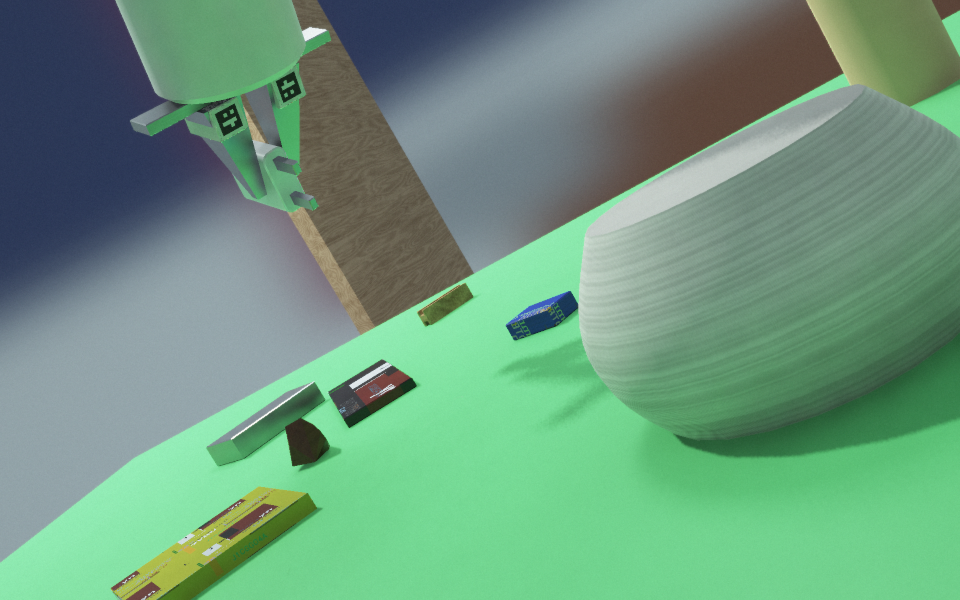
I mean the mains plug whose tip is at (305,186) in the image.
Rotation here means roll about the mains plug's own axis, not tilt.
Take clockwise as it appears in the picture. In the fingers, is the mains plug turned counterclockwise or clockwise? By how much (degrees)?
Counterclockwise, 5 deg
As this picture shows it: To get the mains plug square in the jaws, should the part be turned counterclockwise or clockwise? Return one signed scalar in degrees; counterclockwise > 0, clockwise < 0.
-5
